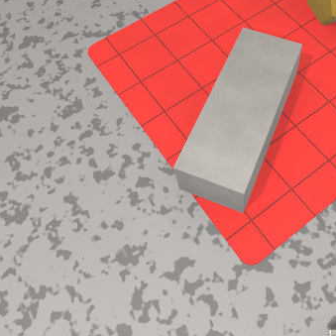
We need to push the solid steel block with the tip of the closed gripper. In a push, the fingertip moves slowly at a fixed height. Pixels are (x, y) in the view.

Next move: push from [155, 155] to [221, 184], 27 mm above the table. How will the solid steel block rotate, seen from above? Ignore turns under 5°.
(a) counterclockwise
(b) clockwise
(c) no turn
a
